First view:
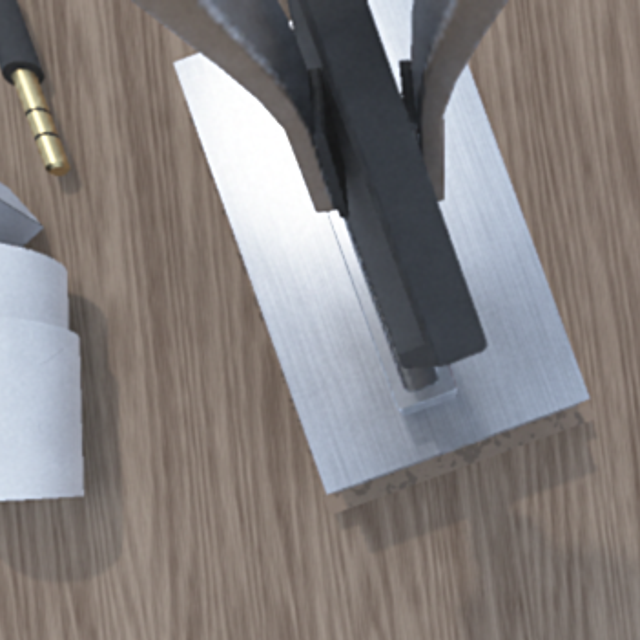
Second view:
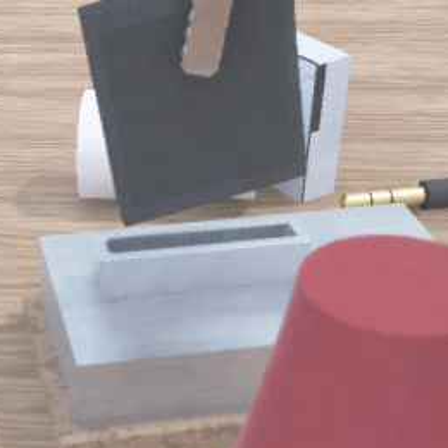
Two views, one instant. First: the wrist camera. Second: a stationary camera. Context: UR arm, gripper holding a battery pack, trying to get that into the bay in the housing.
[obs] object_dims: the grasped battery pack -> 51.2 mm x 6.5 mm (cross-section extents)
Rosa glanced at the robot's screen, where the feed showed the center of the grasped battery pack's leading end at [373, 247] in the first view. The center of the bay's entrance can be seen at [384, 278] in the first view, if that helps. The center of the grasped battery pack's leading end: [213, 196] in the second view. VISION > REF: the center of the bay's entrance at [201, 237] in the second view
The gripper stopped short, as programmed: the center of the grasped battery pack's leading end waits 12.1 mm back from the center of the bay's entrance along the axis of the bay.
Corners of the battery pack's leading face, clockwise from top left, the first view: [310, 125], [341, 115], [431, 359], [403, 369]
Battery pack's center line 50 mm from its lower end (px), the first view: [382, 167]
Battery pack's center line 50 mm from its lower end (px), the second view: [188, 22]
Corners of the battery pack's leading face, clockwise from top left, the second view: [119, 216], [300, 163], [308, 175], [125, 228]
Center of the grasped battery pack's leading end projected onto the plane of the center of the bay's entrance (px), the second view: [210, 235]
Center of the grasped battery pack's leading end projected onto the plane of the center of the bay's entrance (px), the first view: [379, 266]
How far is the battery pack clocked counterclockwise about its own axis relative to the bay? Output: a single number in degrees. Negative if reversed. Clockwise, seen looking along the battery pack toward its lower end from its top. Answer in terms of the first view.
1
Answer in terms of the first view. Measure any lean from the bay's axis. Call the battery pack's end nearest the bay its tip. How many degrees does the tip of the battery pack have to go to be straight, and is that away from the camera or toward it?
11°, toward the camera
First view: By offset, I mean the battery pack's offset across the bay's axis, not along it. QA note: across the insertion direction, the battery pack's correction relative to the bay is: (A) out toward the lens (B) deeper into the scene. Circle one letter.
A
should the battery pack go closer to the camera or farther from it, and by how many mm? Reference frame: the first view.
closer to the camera, 2.7 mm
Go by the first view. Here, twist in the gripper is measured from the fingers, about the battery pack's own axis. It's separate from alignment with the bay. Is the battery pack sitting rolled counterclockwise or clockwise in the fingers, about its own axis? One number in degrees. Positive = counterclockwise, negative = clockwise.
15
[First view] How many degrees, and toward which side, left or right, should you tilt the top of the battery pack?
5 degrees, left
